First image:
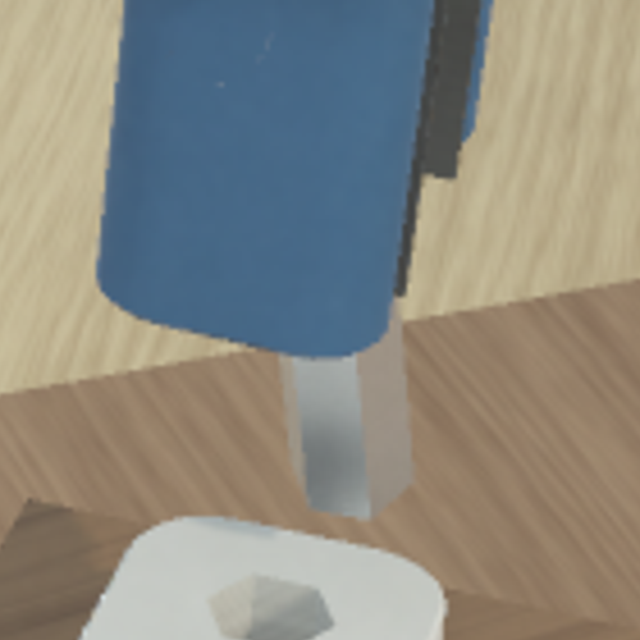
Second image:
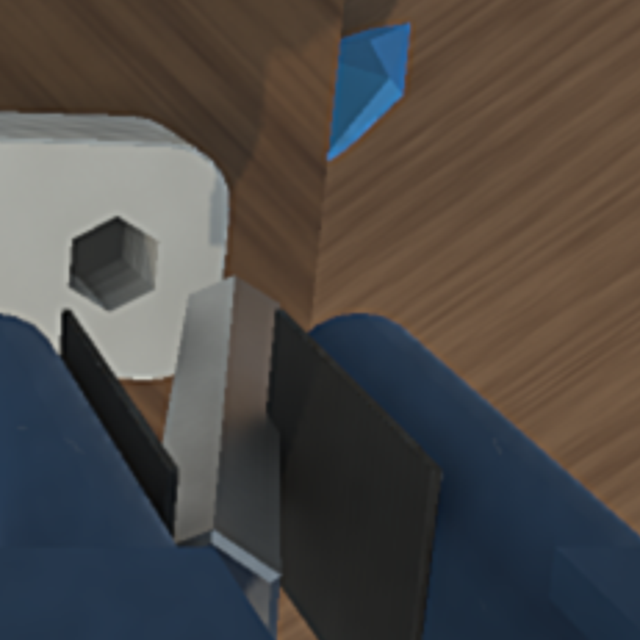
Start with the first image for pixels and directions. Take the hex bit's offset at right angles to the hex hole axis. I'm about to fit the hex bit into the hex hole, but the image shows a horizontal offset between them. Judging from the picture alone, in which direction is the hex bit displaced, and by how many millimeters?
Right, 5.6 mm.
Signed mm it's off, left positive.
-5.6 mm
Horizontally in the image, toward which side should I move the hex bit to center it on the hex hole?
The left.
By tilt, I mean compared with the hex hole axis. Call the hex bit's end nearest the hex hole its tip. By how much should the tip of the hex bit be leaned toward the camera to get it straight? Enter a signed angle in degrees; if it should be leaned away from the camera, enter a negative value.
20°
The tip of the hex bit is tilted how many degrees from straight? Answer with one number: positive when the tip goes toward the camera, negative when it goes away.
-20°
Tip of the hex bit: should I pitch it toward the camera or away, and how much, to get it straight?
Toward, 20°
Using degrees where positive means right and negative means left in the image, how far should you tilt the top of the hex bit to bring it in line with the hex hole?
5°
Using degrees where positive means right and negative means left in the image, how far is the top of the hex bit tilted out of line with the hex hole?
-5°
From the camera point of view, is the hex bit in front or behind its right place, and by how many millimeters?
Behind, 9.0 mm
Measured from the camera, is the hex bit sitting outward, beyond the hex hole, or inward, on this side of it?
Outward
